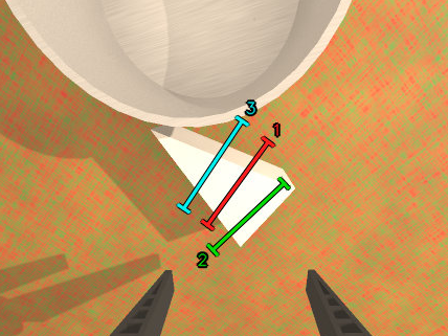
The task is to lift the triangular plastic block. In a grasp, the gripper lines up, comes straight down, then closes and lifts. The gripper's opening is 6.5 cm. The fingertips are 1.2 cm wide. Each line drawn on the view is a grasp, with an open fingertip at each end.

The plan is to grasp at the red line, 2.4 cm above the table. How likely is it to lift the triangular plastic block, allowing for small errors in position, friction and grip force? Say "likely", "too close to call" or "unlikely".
likely
